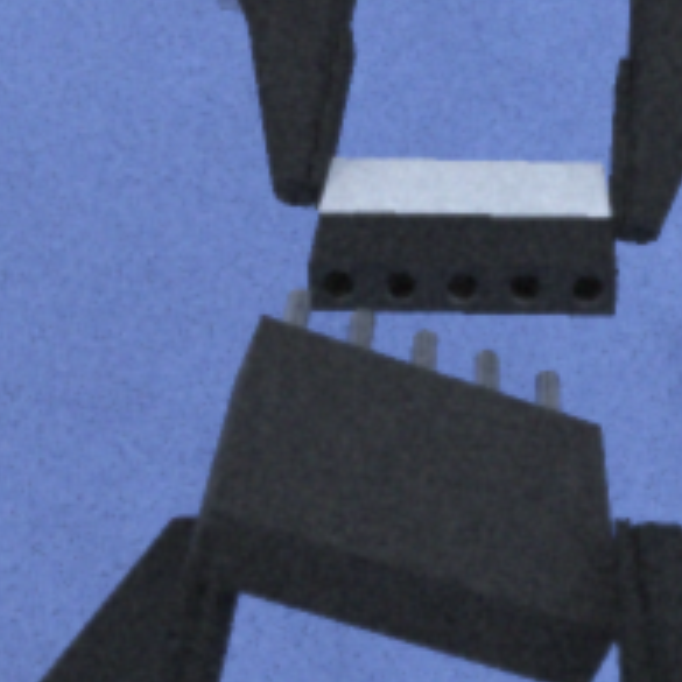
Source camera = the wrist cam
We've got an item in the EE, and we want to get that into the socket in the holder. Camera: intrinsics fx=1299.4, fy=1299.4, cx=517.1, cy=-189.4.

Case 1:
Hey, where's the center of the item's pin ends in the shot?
(425, 340)

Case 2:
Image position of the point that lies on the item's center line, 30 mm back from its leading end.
(408, 547)

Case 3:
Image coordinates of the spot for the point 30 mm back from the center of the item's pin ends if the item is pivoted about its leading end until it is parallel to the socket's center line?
(408, 547)

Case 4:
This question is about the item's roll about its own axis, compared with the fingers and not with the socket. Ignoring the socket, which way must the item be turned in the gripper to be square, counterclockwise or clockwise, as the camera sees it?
It must be turned counterclockwise in the gripper.

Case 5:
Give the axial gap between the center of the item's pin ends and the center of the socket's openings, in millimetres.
9.6 mm

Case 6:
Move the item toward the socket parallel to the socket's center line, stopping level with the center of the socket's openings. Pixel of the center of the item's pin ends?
(429, 289)

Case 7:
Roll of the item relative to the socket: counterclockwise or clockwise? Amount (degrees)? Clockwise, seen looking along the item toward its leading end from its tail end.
clockwise, 21°

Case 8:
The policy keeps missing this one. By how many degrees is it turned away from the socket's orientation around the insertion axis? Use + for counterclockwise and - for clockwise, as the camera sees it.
-21°

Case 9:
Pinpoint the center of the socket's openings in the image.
(462, 289)

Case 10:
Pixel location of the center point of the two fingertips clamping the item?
(427, 545)

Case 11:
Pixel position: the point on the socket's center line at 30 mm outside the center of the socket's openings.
(455, 472)

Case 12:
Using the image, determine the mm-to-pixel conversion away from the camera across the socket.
6.6

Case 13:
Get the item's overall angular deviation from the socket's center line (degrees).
0°
